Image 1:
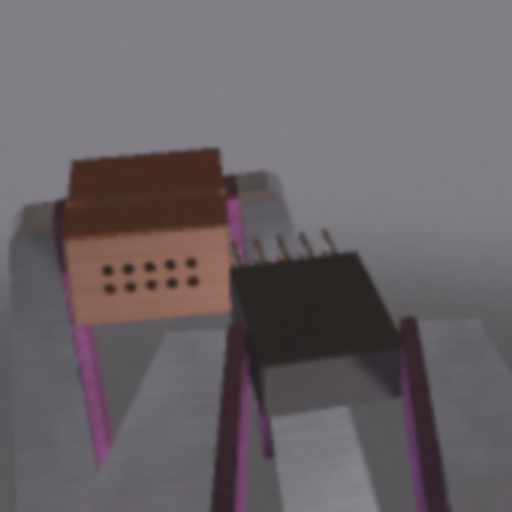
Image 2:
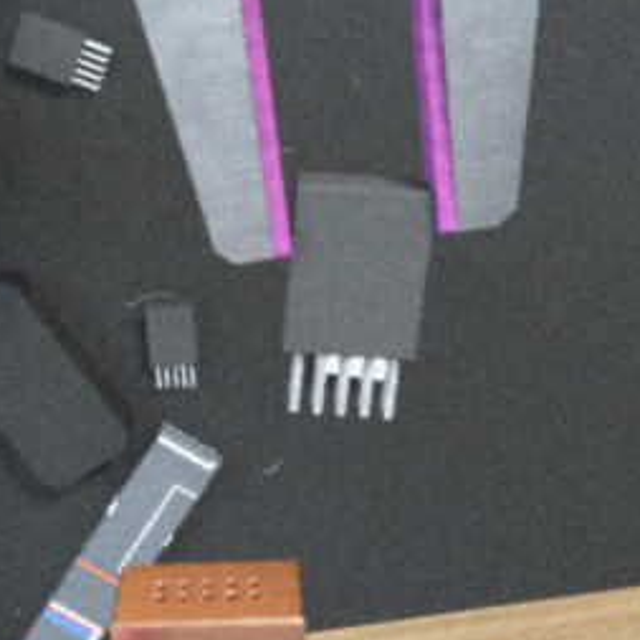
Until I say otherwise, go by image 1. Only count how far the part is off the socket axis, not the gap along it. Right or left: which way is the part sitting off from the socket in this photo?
right

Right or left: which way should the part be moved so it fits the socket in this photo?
left

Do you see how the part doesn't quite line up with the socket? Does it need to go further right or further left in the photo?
It needs to go further left.

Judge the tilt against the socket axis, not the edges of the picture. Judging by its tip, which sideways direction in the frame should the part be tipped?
Right

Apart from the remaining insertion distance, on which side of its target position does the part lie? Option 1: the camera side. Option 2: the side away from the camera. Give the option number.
1

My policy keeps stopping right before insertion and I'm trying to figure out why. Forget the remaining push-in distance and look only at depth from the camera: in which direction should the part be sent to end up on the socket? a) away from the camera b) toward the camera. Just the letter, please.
a
